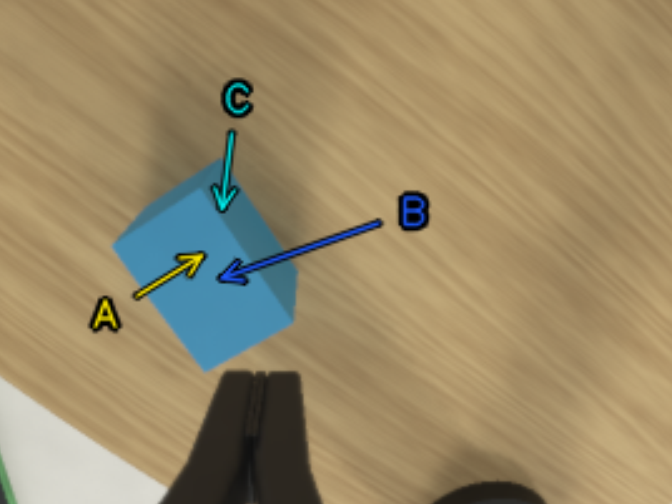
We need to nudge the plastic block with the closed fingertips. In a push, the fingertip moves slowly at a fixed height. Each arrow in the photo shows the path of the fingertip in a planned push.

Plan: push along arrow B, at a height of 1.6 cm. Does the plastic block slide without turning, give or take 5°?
No
